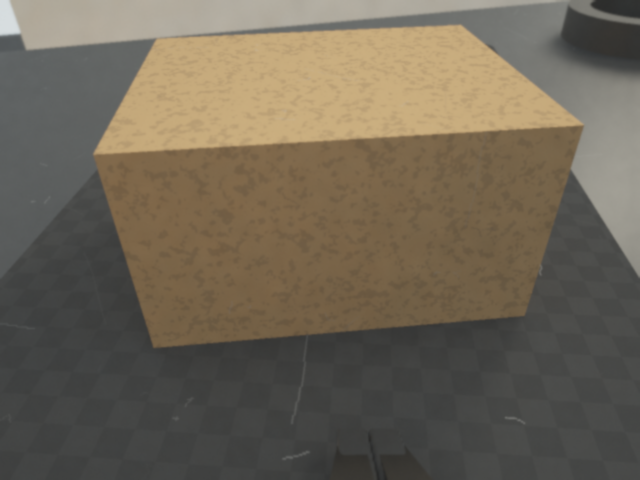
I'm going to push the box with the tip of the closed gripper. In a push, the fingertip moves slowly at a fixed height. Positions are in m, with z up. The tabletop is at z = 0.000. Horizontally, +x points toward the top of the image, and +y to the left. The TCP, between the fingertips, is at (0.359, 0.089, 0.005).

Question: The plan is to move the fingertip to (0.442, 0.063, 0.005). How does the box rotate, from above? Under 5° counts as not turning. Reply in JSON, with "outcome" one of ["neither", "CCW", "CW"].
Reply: {"outcome": "CCW"}

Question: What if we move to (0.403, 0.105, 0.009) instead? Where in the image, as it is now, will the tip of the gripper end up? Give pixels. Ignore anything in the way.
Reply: (305, 309)

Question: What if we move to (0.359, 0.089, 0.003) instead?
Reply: (367, 448)
